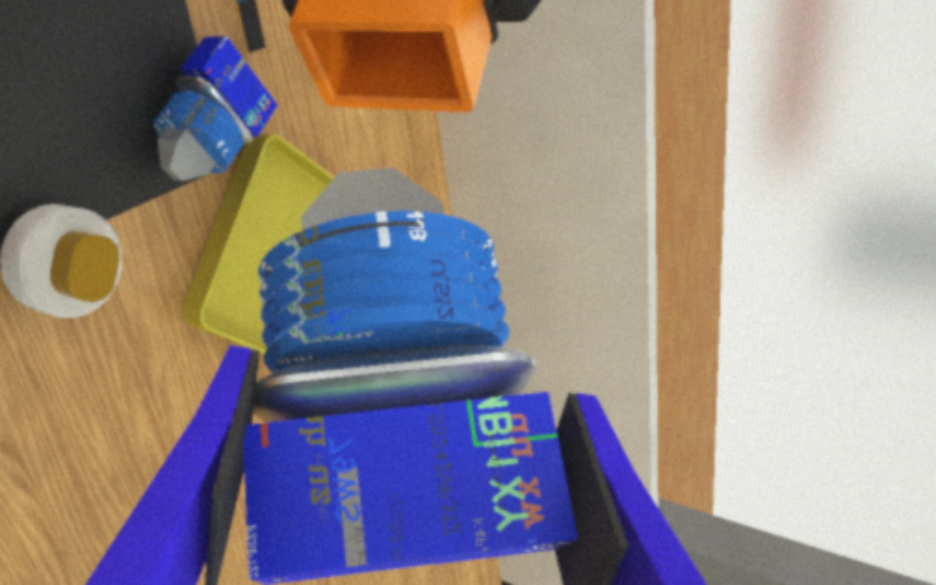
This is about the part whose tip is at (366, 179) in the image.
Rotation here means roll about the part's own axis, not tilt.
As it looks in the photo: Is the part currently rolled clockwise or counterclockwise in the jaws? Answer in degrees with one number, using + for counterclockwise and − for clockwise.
+7.0

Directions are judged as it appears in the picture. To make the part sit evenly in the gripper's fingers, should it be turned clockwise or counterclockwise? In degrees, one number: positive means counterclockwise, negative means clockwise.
-7.0

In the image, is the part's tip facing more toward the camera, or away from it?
away

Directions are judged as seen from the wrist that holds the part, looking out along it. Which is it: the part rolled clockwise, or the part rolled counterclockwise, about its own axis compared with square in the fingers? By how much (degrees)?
counterclockwise, 7.0°
